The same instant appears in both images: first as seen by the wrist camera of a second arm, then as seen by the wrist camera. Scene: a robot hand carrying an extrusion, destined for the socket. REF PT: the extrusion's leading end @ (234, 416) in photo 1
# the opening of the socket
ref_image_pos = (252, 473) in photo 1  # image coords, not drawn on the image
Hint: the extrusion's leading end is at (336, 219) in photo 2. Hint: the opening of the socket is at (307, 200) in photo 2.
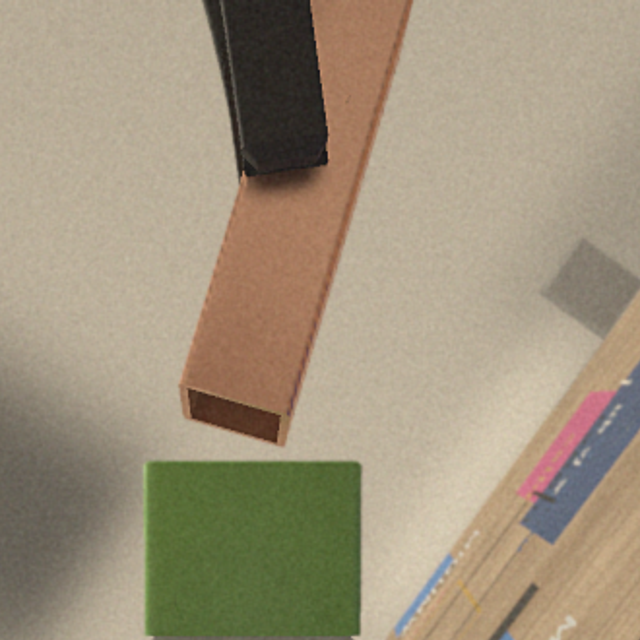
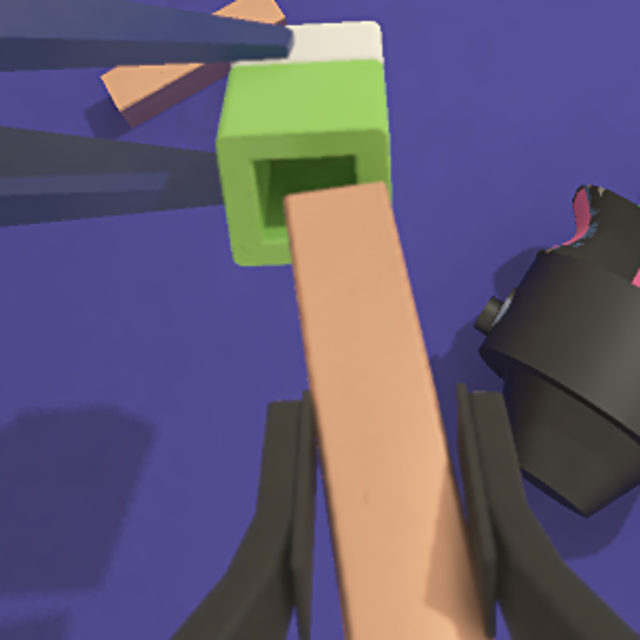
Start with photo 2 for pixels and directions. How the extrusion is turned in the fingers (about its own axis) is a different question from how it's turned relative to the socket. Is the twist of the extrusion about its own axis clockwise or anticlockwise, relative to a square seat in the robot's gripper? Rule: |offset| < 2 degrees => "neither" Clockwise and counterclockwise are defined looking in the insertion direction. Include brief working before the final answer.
Across its tip, its midline runs from (286, 226) to (386, 211)
Square in the fingers, that would run from (286, 227) to (386, 211)
So it's rolled about 1° clockwise
=> neither
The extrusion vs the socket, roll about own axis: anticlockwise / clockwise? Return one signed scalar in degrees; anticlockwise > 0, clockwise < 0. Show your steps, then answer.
Across its tip, its midline runs from (286, 226) to (386, 211)
Matched to the socket, that would run from (286, 226) to (386, 211)
So it's rolled about 0°
=> 0
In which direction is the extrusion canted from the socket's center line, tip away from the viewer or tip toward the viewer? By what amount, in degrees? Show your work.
If it were straight, the extrusion would be seen about 39° from end-on
It's seen about 55° from end-on
Its tail end leans 55 - 39 = 16° away from the viewer, so its tip points toward the viewer
=> toward, 16 degrees
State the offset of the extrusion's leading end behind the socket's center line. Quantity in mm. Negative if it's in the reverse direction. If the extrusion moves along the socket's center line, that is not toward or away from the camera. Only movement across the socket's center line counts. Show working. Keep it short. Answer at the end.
Photo 2: tip at (336, 219), socket at (307, 200)
Photo 1: tip at (234, 416), socket at (252, 473)
Let g be the gap along the axis, d the offset away from photo 2's camera, and s the offset to the right in photo 2
s ≈ 4.5 mm
In photo 2 it looks 2.6 mm out along the axis: 0.61 g + 0.79 d - 0.02 s = 2.6
In photo 1 it looks 7.5 mm out along the axis: 0.99 g + 0.01 d - 0.12 s = 7.5
Solving: g = 8.2 mm, d = -2.9 mm
=> -2.9
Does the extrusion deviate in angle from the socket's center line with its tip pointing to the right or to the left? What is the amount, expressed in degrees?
left, 9 degrees
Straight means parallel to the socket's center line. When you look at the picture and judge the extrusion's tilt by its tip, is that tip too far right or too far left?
The tip is too far left.
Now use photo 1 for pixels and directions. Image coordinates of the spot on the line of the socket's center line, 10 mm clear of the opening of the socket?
(252, 396)
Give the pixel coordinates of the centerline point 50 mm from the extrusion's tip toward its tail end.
(335, 77)
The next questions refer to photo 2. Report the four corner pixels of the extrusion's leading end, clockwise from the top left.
(282, 196), (386, 181), (386, 240), (290, 254)
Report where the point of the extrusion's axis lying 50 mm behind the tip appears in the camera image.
(405, 585)
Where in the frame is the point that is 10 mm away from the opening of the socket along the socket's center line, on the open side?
(305, 242)
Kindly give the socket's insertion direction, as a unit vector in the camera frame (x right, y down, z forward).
[0.00, -0.50, 0.87]
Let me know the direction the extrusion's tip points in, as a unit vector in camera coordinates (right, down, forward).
[-0.15, -0.71, 0.69]
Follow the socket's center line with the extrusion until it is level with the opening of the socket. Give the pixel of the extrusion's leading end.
(336, 186)
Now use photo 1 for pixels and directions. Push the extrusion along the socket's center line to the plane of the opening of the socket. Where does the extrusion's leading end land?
(234, 477)
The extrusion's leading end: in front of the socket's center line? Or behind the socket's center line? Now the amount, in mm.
behind, 4.8 mm
